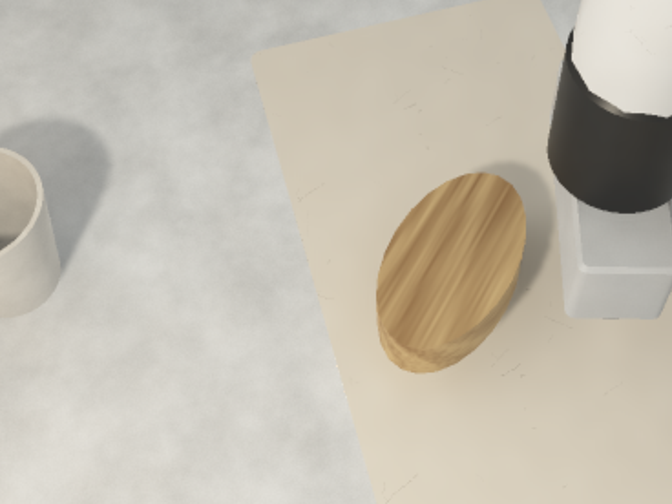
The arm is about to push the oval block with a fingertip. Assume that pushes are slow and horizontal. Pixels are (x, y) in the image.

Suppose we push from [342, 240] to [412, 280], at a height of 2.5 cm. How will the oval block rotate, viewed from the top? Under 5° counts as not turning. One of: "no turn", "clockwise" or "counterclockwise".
counterclockwise
